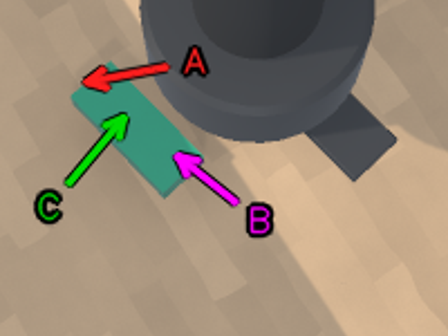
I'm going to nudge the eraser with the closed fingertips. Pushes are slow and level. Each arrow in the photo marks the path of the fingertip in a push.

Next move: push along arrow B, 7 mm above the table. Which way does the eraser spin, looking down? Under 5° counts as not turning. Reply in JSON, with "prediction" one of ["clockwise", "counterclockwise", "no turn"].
{"prediction": "no turn"}
